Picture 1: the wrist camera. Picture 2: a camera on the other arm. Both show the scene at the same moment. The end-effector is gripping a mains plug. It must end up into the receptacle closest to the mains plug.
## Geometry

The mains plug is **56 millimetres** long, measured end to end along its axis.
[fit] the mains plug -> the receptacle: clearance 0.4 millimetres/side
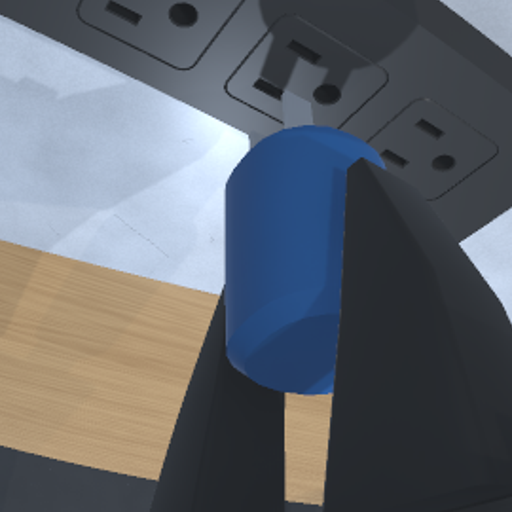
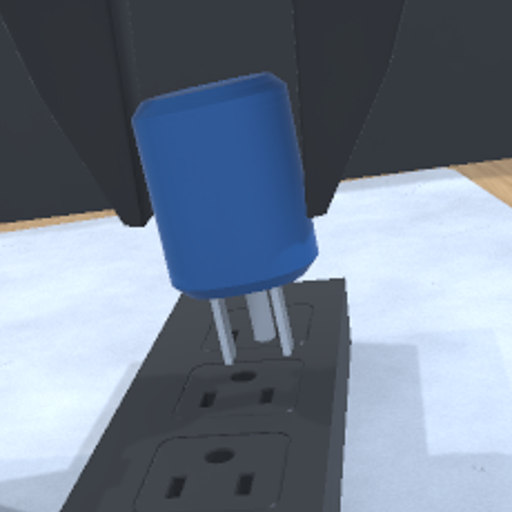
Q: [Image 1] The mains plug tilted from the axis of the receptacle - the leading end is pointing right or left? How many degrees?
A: 6° left

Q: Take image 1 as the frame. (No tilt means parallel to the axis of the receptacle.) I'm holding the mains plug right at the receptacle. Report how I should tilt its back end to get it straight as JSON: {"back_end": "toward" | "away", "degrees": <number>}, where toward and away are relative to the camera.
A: {"back_end": "away", "degrees": 3}

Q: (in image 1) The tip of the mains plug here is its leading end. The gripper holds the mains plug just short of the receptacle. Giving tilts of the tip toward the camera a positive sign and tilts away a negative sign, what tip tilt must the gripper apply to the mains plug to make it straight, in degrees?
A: +3°

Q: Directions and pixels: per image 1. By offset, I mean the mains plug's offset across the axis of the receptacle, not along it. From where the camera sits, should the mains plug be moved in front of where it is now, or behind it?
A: in front

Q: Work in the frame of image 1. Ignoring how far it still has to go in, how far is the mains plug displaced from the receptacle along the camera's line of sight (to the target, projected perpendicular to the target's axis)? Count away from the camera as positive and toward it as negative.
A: +6.1 mm

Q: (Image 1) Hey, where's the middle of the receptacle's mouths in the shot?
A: (305, 82)

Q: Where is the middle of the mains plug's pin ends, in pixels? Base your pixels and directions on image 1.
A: (298, 127)

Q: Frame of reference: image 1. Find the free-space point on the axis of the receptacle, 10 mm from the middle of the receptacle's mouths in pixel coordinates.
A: (304, 112)

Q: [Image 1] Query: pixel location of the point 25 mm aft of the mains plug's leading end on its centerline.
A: (308, 212)

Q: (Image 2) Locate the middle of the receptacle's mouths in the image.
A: (240, 387)

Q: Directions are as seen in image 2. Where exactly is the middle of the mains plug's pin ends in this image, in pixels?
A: (262, 348)

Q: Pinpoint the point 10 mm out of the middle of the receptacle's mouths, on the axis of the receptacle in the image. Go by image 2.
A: (234, 345)

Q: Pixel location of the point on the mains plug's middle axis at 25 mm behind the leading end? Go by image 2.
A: (238, 237)

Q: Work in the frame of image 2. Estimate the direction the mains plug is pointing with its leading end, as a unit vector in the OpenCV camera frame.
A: [0.21, 0.93, 0.31]

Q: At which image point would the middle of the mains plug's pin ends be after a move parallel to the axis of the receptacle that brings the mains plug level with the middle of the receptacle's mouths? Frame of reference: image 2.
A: (267, 380)

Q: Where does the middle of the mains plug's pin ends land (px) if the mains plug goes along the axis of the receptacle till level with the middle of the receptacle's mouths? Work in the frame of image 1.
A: (299, 103)
